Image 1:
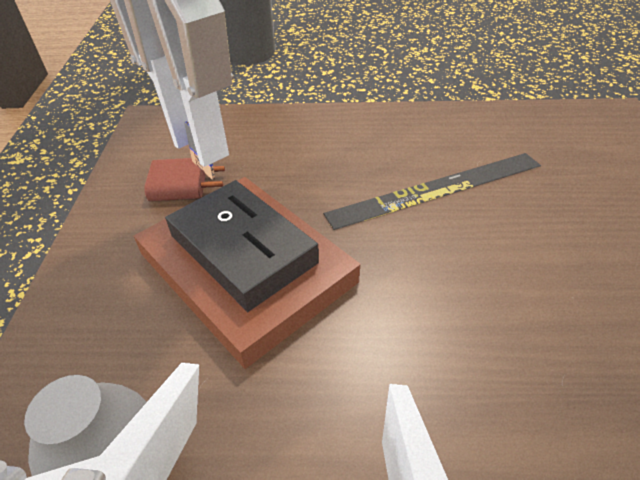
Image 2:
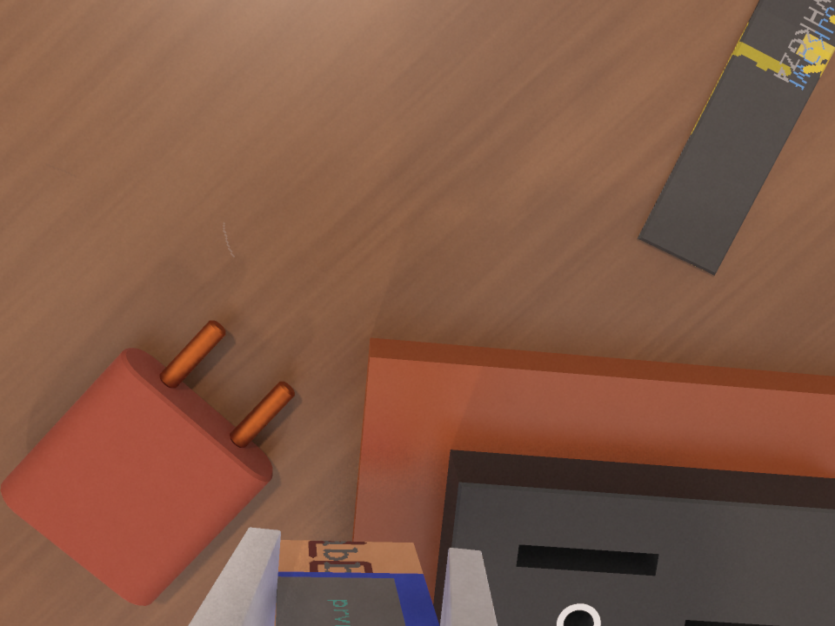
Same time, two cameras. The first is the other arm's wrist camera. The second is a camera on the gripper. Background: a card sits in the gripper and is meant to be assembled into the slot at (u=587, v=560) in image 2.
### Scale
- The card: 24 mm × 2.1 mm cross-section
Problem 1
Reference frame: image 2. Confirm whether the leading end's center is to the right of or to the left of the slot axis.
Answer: left

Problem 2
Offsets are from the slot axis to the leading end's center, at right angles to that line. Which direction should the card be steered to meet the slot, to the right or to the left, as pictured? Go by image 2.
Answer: It should be steered to the right.

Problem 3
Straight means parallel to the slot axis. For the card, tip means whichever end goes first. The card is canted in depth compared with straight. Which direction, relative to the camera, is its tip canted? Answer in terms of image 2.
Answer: Toward the camera

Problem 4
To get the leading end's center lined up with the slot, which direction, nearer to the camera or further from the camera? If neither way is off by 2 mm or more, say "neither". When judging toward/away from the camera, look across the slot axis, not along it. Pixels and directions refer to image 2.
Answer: further

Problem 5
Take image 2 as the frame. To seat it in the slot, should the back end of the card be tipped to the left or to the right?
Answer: left

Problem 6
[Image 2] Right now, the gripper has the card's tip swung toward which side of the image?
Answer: Left
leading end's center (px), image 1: (203, 169)
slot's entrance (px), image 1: (242, 206)
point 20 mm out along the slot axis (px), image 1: (237, 181)
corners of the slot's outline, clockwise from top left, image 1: (227, 198), (232, 194), (257, 215), (252, 218)
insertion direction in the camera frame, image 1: [0.01, 0.69, 0.73]
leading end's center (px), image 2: (346, 546)
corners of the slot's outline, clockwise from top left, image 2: (518, 544), (659, 554), (655, 575), (516, 566)
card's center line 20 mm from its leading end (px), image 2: (355, 607)
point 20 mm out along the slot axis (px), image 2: (619, 619)
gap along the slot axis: 3.3 mm
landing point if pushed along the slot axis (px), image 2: (346, 537)
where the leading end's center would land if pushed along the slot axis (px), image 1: (204, 173)
